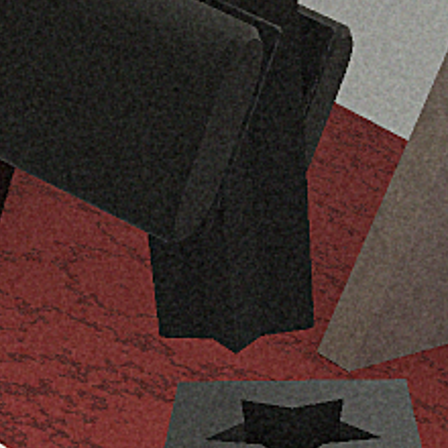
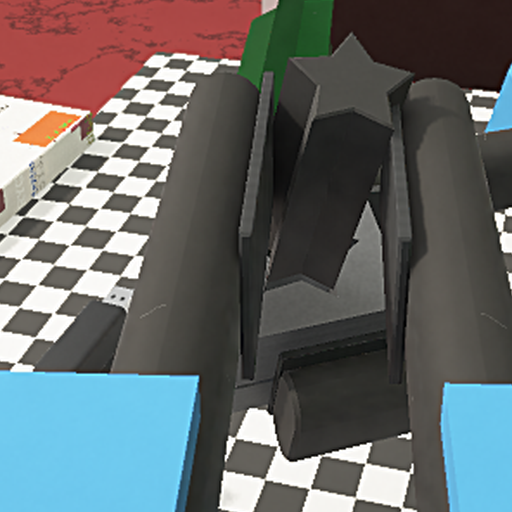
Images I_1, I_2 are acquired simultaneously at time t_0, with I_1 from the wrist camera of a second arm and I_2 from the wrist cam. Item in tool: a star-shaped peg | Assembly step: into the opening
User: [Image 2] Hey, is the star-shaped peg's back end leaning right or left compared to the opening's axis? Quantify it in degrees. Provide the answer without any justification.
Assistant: 4.0° right

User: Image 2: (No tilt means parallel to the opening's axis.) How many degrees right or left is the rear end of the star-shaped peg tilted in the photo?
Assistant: 4.0° right.

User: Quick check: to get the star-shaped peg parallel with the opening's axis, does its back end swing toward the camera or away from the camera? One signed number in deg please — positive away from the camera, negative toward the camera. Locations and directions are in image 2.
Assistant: 1.1

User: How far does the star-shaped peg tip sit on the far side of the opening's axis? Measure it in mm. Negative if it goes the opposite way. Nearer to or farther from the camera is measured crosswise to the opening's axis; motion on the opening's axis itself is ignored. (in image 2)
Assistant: -6

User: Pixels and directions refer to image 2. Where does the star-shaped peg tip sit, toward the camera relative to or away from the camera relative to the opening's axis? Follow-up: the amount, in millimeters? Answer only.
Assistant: 6 mm toward
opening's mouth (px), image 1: (292, 427)
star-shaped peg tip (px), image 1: (237, 324)
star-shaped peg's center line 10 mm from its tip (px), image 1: (229, 226)
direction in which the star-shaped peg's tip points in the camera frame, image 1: [0.06, 0.87, 0.49]
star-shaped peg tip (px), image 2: (300, 247)
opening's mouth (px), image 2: (302, 251)
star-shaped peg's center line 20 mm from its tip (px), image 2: (326, 164)
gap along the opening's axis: 10 mm
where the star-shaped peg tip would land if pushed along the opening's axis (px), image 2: (293, 284)
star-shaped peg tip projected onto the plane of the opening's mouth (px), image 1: (240, 416)
